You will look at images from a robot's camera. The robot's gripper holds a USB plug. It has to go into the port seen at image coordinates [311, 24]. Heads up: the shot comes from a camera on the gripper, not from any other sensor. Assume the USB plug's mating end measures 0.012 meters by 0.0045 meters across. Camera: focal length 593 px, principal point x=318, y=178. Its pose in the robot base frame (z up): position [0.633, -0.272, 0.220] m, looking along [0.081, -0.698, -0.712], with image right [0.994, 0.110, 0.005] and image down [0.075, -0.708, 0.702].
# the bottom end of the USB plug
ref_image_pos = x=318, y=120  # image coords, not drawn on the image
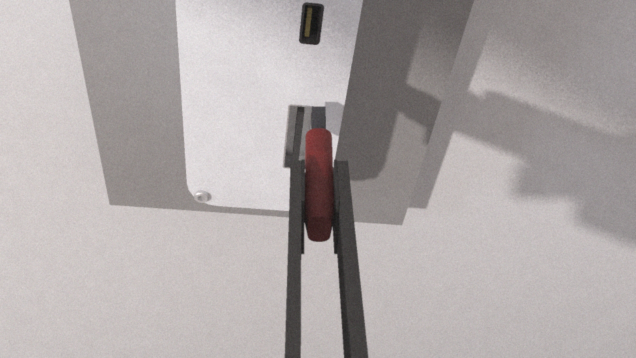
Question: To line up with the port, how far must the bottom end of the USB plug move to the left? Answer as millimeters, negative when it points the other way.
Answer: +2

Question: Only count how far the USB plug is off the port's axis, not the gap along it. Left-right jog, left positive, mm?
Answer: 2 mm

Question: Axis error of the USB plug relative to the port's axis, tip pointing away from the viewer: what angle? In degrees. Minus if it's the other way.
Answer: 0.0

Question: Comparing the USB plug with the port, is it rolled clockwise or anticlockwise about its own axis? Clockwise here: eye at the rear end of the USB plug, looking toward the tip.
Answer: Anticlockwise

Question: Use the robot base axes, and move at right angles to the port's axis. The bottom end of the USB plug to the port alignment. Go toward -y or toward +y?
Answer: +y

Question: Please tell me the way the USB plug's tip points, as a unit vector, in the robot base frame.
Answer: [0.00, 0.00, -1.00]

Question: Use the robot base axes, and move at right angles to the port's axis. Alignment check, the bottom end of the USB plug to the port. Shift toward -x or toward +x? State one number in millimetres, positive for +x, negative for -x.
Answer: -6

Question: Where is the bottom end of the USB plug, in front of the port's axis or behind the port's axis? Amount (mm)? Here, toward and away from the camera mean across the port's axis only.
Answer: Behind, 32 mm

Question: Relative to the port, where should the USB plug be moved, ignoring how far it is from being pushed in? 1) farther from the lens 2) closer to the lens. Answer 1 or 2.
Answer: 2

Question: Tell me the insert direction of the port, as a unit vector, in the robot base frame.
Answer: [0.00, 0.00, -1.00]

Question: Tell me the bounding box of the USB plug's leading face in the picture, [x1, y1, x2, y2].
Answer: [311, 105, 325, 134]

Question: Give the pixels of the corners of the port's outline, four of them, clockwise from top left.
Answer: x=305, y=4, x=321, y=6, x=317, y=42, x=301, y=41

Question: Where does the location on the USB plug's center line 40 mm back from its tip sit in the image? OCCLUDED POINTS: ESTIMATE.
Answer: x=319, y=209

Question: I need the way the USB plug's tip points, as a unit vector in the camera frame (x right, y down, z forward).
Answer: [-0.01, -0.70, 0.71]

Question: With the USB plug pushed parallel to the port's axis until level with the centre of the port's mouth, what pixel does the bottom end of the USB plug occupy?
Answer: x=318, y=109

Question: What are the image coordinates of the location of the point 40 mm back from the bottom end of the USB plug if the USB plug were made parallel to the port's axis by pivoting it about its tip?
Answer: x=319, y=209
